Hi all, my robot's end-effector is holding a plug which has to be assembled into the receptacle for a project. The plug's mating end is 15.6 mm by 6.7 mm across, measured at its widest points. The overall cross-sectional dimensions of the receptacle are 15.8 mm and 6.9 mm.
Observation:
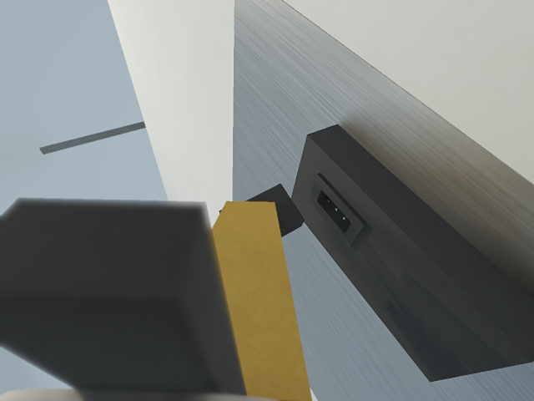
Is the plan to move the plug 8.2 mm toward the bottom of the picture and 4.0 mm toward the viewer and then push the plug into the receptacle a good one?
Not yet. Tilt the plug's rear end 3° toward the top of the picture and 9° toward the viewer, pivoting on its leading end. Roll it 12° anticlockwise, as seen from its rear end. Then make that move, and slide it straight in.
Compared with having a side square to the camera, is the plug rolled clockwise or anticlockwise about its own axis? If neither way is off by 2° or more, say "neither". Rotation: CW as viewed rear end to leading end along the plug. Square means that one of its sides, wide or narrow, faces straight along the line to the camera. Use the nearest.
Anticlockwise
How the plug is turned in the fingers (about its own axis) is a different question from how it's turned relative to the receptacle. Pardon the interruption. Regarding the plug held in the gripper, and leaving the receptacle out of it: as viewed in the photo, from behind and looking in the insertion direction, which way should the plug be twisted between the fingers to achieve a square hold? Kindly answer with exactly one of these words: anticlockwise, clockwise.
anticlockwise
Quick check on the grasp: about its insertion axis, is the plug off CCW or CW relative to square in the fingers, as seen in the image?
CW
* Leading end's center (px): [291, 204]
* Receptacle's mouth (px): [332, 211]
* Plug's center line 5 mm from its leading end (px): [279, 211]
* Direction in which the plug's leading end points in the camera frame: [0.86, -0.44, 0.25]
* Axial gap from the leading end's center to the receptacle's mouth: 11.3 mm
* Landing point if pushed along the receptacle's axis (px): [316, 192]
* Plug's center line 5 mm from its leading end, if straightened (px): [279, 210]
